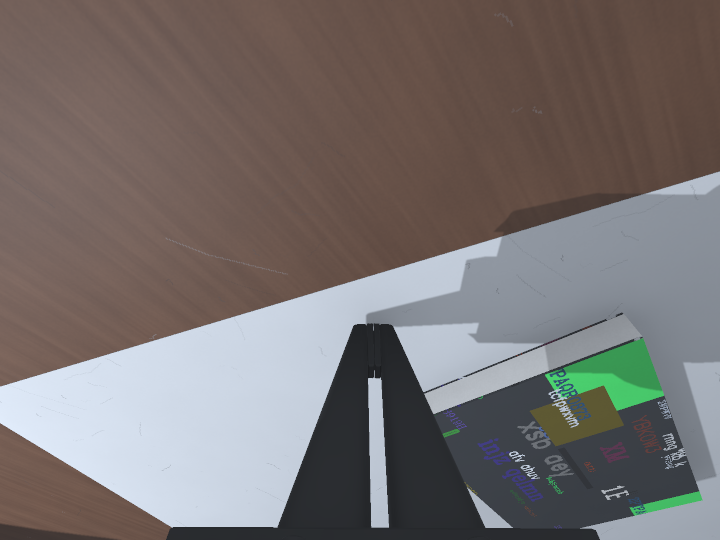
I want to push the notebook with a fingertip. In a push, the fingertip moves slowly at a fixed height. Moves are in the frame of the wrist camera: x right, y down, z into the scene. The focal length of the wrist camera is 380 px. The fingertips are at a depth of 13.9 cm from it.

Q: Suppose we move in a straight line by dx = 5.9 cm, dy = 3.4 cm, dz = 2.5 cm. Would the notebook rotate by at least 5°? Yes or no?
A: No
